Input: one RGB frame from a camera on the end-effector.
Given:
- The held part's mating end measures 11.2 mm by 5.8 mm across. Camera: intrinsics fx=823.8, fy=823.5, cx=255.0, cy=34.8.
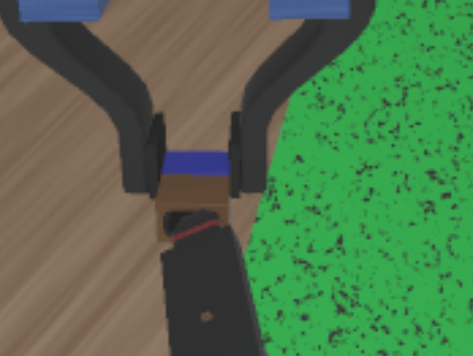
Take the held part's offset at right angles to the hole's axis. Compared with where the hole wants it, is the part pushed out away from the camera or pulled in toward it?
Pulled in
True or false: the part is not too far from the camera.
True
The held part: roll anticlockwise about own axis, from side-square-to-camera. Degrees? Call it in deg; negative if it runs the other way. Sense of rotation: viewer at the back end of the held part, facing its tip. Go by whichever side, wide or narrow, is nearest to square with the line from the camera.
15
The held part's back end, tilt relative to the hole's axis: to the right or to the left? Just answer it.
right
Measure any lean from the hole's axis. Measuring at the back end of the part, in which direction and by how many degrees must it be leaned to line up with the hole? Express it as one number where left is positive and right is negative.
+10°
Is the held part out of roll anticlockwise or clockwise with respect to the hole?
anticlockwise
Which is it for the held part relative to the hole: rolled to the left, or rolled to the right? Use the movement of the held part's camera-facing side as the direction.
left
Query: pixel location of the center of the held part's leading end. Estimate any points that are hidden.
[195, 217]
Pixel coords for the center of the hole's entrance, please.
[192, 224]
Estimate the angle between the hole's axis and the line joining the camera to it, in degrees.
37 degrees
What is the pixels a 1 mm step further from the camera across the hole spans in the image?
3.5
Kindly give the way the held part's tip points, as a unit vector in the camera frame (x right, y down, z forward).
[-0.17, -0.41, 0.90]
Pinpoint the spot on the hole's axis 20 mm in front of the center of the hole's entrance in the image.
[184, 283]
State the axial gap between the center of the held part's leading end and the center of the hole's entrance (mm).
0.7 mm
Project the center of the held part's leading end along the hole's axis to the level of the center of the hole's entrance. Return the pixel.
[195, 215]
